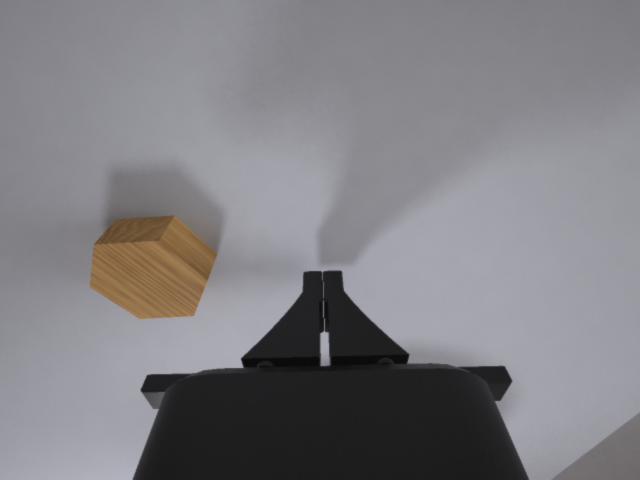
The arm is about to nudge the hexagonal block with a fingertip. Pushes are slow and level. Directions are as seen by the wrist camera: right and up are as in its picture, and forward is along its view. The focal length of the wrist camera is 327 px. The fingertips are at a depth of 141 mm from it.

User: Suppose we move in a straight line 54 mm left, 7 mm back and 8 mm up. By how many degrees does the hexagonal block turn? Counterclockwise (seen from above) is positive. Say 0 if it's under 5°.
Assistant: 12

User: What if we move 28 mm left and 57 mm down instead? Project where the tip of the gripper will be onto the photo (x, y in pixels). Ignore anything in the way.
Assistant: (258, 418)

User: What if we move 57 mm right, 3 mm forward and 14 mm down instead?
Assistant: (452, 316)

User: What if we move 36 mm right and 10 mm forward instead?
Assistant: (401, 283)
